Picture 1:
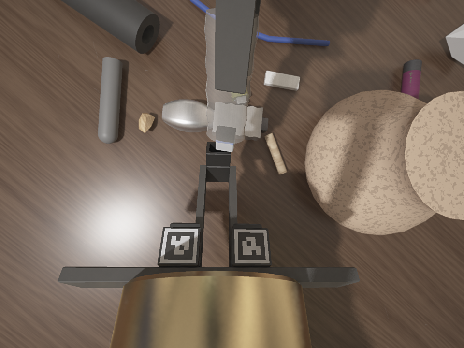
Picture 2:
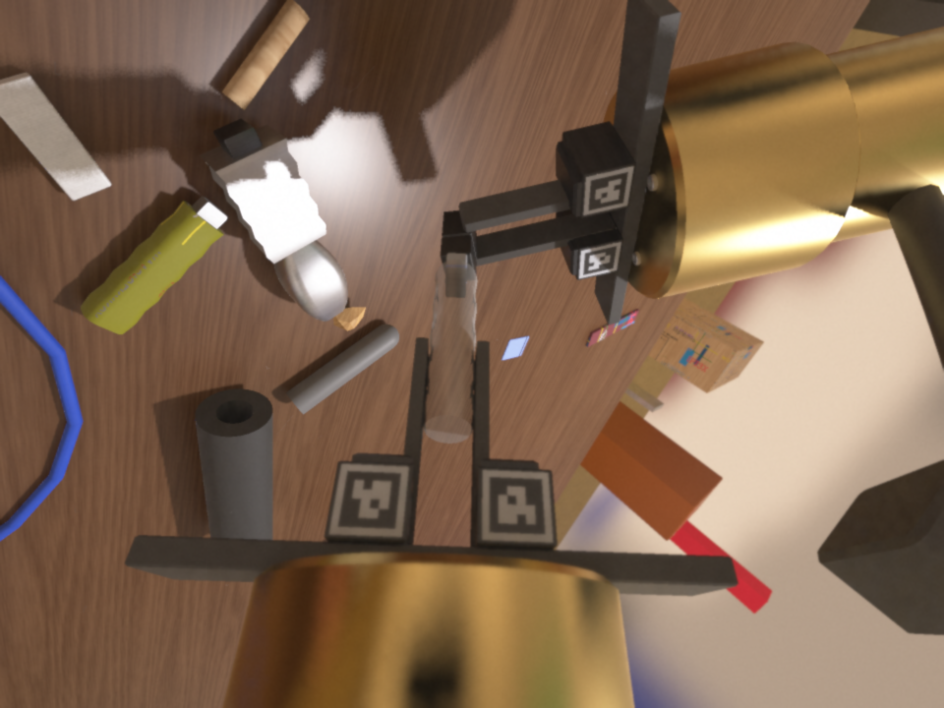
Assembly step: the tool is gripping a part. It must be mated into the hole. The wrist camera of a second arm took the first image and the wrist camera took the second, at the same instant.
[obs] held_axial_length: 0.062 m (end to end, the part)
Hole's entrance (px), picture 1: (218, 147)
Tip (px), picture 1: (225, 147)
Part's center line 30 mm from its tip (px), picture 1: (227, 96)
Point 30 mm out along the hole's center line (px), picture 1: (220, 97)
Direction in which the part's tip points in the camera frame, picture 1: [-0.06, 0.69, 0.73]
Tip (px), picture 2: (457, 263)
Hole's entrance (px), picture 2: (458, 269)
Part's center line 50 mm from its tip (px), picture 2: (450, 390)
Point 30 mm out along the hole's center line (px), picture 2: (455, 338)
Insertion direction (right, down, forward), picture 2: [0.02, -0.84, 0.54]
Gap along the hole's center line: 0.6 mm
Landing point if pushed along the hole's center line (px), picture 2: (457, 261)
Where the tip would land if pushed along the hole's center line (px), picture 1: (225, 147)

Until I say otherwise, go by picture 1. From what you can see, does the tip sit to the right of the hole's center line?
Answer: Yes

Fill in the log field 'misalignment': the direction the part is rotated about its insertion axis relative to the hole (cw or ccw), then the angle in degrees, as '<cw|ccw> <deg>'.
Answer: cw 10.0

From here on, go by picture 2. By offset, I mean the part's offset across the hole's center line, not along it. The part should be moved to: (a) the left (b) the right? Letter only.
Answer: b

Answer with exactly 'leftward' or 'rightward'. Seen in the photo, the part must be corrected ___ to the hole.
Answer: rightward
